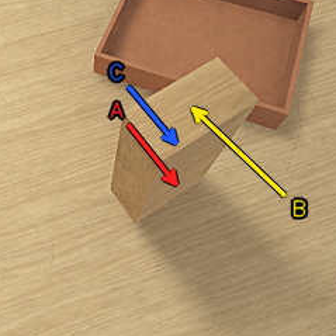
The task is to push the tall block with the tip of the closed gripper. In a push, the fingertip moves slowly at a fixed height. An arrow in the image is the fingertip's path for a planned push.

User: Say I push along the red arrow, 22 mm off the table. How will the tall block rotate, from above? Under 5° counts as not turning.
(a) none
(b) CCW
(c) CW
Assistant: c
